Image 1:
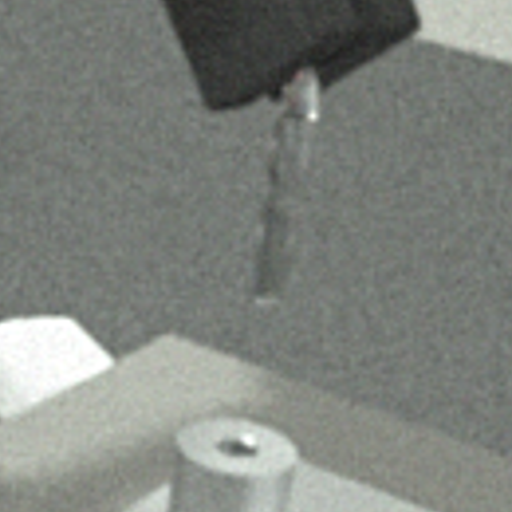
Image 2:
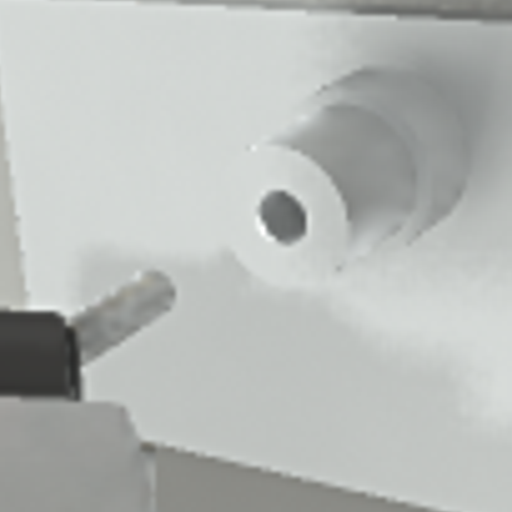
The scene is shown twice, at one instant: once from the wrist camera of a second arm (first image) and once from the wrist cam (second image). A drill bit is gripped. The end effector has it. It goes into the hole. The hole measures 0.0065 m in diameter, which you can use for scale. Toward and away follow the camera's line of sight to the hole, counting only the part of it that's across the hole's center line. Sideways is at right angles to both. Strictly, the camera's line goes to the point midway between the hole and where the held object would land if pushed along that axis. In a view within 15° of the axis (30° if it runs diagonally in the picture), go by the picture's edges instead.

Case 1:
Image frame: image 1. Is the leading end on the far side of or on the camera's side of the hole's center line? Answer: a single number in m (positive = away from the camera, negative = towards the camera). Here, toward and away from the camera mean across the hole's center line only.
-0.0003
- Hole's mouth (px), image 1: [237, 446]
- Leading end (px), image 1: [264, 297]
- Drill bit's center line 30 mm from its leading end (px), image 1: [300, 94]
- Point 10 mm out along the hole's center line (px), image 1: [247, 387]
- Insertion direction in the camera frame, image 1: [-0.10, 0.88, 0.47]
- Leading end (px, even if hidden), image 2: [159, 289]
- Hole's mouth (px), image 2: [281, 217]
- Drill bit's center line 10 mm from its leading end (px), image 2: [105, 323]
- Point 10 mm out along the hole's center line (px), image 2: [234, 246]
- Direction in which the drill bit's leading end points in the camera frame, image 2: [0.64, -0.34, 0.68]
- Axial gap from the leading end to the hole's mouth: 0.0246 m
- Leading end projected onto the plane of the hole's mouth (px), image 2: [278, 215]
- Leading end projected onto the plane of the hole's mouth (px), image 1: [238, 447]
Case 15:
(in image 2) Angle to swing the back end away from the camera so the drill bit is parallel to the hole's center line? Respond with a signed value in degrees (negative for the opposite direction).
0
